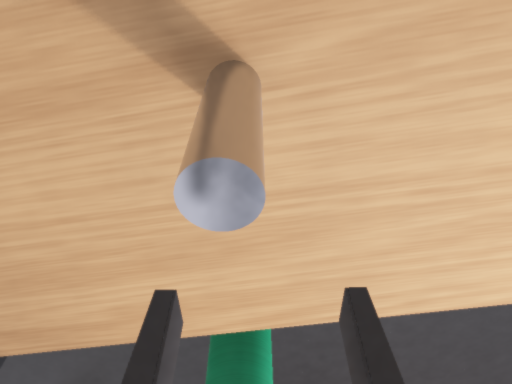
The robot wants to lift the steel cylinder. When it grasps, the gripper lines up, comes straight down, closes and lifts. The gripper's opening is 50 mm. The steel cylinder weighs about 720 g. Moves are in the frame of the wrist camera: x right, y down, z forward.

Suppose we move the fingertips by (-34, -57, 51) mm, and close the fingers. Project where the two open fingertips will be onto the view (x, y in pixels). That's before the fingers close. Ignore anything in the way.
(127, 143) and (239, 142)

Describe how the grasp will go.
A finger hits the steel cylinder on the way in.

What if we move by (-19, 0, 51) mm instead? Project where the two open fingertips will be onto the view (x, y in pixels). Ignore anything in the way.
(161, 271) and (273, 269)

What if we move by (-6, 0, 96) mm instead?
(203, 254) and (291, 253)
